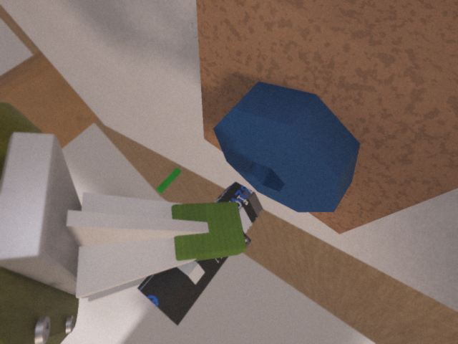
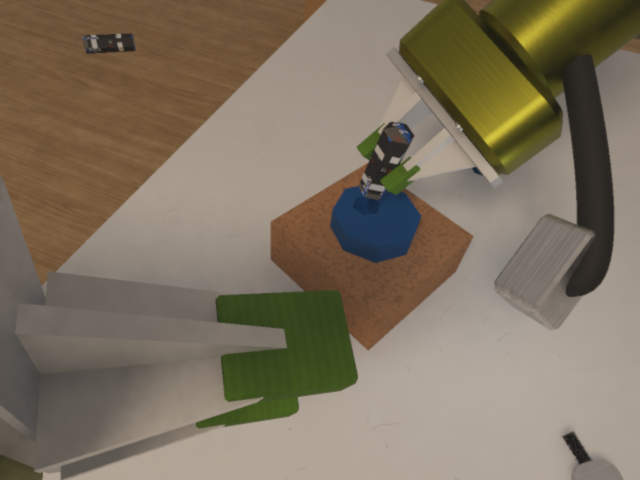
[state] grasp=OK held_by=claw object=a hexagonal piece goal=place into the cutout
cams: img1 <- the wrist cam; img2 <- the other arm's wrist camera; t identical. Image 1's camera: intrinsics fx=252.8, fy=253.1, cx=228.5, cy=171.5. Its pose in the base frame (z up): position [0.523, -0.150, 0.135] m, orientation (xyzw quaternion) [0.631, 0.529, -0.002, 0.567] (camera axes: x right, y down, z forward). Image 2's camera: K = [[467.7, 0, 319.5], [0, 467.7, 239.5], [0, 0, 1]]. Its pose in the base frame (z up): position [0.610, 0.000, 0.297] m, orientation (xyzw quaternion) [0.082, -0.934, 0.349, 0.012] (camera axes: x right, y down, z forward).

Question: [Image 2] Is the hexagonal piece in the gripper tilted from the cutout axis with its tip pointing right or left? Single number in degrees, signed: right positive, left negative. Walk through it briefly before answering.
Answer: Tip at [371, 188]
30 mm back along its center line: [387, 155]
If it were straight, that would be at [380, 150]
The difference has a component of 8.2 px right
At about 1.78 px/mm, that's 8.2 / 1.78 = 4.6 mm
Its tail end leans asin(4.6 / 30) = 9° that way, so its tip points left
So: -9
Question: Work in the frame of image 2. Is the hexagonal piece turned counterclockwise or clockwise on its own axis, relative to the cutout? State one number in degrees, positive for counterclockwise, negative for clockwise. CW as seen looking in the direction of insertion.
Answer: -17
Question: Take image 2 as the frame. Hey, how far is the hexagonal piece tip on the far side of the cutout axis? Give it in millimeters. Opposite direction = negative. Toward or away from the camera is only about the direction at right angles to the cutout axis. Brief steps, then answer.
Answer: Image 2: tip at [371, 188], cutout at [366, 205]
Image 1: tip at [244, 198], cutout at [266, 176]
Let g be the gap along the axis, d the offset away from image 2's camera, and s the offset to the right in image 2
s ≈ 1.0 mm
In image 2 it looks 10.4 mm out along the axis: 0.72 g + 0.69 d = 10.4
In image 1 it looks -1.7 mm across the axis (right is positive): -0.79 d - 0.62 s = -1.7
Solving: g = 13.1 mm, d = 1.4 mm
So: +1.4
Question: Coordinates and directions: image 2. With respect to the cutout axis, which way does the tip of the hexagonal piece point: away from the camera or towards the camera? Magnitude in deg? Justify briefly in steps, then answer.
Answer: If it were straight, the hexagonal piece would be seen about 48° from end-on
It's seen about 43° from end-on
Its tail end leans 48 - 43 = 5° towards the camera, so its tip points away from the camera
So: away, 5°
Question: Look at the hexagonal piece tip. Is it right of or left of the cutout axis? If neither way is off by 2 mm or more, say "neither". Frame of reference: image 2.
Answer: neither
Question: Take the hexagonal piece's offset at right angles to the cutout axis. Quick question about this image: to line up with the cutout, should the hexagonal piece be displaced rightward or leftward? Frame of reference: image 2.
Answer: It should be displaced leftward.
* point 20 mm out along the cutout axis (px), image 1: [237, 214]
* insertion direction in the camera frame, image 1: [0.60, -0.71, 0.36]
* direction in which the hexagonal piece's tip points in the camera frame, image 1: [0.59, -0.63, 0.51]
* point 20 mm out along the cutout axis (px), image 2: [371, 181]
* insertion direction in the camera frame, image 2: [-0.08, 0.65, 0.76]
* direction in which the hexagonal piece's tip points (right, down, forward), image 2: [-0.21, 0.54, 0.82]
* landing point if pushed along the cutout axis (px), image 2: [368, 204]
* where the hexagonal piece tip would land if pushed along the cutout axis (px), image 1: [262, 174]
